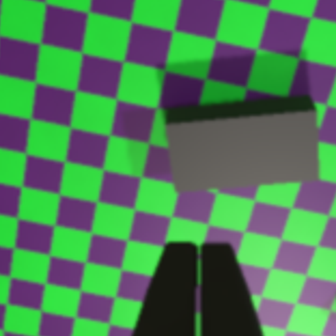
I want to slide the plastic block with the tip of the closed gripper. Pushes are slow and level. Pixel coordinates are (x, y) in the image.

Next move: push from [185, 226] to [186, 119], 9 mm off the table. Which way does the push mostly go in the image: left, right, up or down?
up

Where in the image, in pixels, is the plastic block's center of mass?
[242, 143]

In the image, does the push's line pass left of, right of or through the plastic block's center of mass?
Left of it

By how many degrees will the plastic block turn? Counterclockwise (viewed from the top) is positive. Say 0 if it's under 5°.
-47
